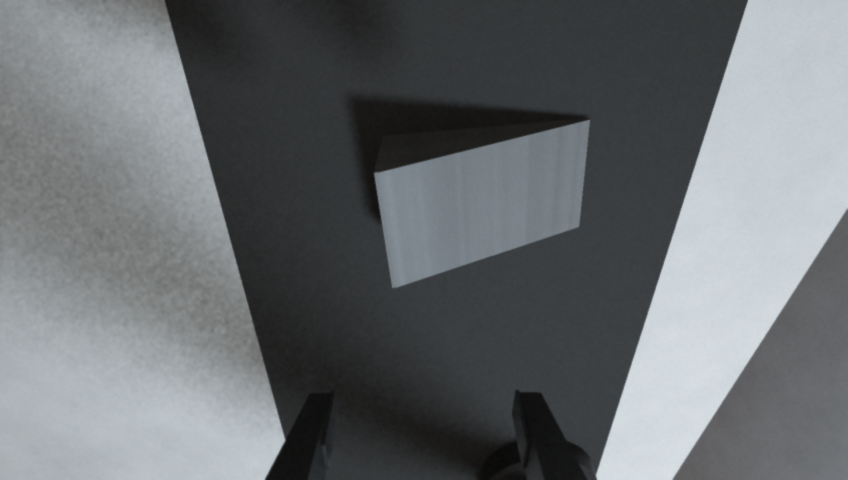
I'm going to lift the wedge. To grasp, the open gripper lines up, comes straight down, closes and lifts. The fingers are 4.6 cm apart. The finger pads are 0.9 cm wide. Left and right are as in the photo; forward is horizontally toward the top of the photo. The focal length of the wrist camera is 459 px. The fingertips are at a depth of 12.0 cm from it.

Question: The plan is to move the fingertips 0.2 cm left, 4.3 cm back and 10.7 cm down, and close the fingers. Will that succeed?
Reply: No.

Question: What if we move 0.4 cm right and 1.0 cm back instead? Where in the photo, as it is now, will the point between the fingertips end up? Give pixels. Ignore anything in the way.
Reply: (440, 425)

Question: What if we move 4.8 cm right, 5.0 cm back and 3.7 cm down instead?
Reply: (549, 408)
